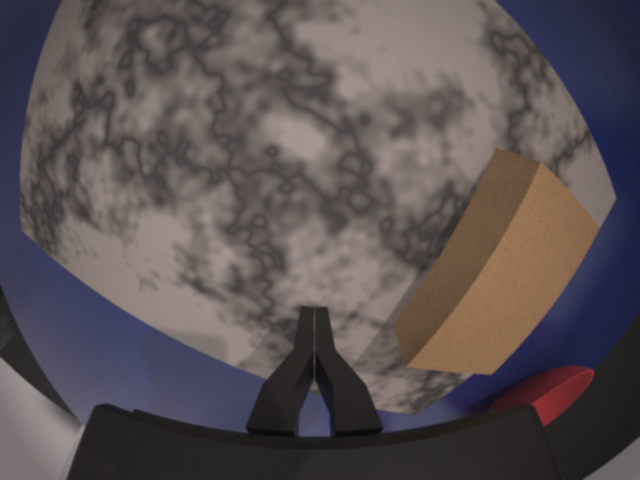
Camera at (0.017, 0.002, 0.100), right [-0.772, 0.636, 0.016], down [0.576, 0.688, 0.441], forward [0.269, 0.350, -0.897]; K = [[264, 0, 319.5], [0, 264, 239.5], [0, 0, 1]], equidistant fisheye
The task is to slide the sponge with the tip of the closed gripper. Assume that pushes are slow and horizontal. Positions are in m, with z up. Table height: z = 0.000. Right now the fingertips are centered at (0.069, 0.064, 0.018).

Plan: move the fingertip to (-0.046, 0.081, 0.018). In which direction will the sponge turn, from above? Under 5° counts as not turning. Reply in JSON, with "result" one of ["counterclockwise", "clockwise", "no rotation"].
{"result": "clockwise"}

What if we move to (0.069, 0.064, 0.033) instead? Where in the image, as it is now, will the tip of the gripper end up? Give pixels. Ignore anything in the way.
(314, 350)
